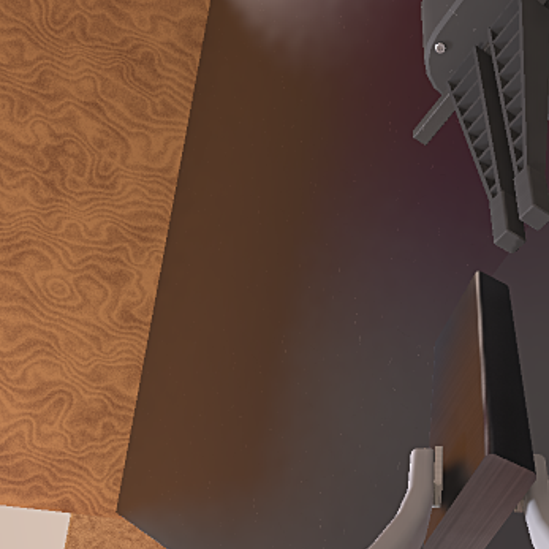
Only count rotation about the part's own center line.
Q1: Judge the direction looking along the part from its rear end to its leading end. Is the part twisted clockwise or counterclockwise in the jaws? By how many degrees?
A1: Clockwise, 25 degrees

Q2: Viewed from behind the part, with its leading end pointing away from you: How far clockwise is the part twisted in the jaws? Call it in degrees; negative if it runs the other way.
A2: +25

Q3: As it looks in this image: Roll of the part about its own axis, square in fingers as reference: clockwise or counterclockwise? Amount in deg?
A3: Clockwise, 25 degrees
